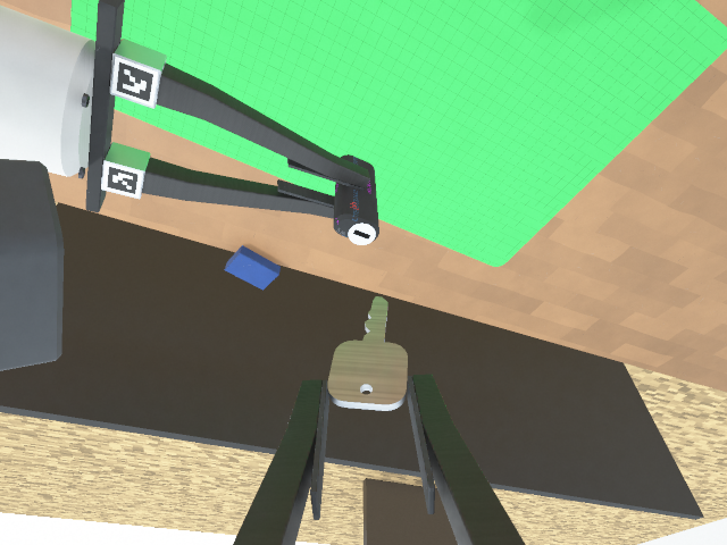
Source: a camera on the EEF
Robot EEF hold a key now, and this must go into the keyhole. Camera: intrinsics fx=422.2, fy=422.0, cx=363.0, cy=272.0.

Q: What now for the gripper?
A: Swing the key's rear end 8° right and 5° away from the camera, pivoting on its tip. Turn it 28° clockwise, as seen from its rear end. Shift the key 6.3 mm left and 7.3 mm away from the camera. Then slide it straight in.
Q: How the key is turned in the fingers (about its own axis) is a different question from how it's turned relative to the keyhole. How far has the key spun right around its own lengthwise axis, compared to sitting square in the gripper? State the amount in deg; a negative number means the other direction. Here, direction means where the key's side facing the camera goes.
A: 0
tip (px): x=378, y=298
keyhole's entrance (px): x=361, y=234
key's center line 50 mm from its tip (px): x=364, y=404
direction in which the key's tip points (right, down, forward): [0.12, -0.62, 0.77]
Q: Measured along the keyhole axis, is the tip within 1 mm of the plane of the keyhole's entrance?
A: no
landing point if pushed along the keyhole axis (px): x=373, y=222
